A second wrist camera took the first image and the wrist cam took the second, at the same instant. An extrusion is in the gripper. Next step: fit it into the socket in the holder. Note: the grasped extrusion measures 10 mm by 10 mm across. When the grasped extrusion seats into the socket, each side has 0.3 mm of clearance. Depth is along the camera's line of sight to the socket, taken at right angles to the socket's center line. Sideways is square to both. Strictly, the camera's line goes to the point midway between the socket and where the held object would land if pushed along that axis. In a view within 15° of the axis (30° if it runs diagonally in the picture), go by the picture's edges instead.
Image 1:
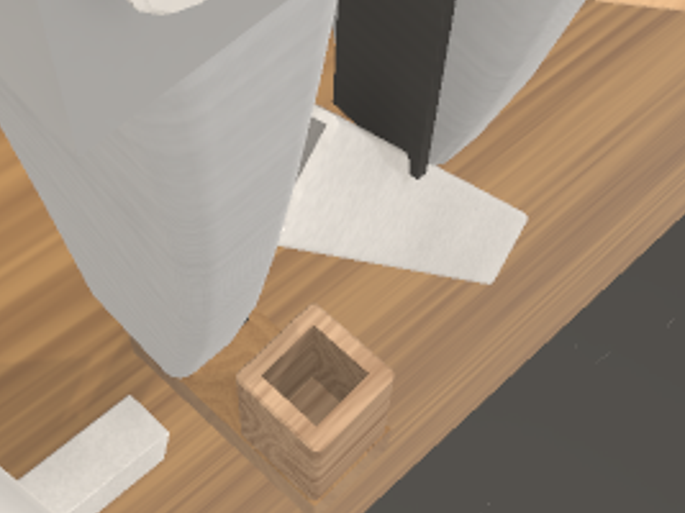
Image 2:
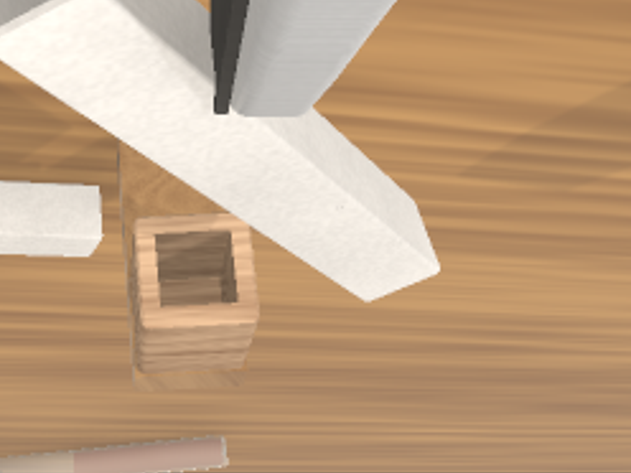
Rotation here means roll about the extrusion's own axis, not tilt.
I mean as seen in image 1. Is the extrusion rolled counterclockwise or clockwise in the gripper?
Counterclockwise

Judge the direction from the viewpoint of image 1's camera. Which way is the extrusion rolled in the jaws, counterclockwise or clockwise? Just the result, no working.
Counterclockwise

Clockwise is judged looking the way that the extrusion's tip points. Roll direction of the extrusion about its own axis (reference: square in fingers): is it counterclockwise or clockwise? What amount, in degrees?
Counterclockwise, 15°
